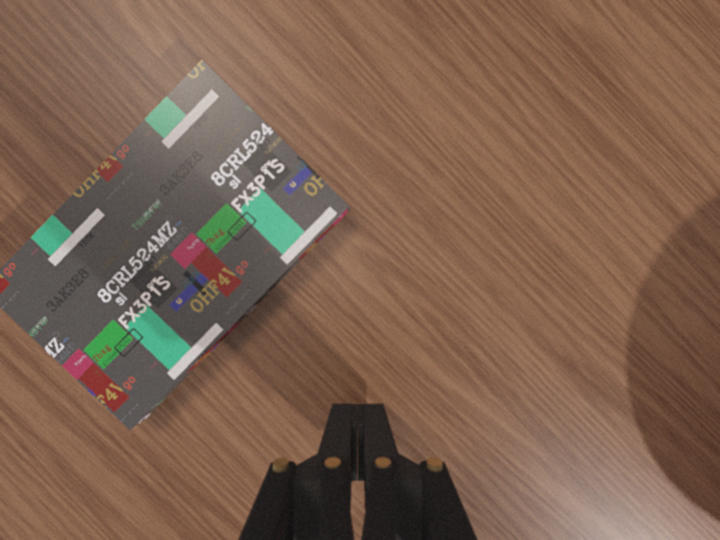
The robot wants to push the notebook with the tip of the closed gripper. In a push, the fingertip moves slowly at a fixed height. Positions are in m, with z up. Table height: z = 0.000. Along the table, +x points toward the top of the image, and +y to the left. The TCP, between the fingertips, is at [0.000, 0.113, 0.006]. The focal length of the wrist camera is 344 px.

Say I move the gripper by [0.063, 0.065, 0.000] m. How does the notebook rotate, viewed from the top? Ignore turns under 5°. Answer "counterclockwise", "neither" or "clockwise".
neither

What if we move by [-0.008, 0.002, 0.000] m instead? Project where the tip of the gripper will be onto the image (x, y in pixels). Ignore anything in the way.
[354, 445]

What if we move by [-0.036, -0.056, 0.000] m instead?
[486, 509]
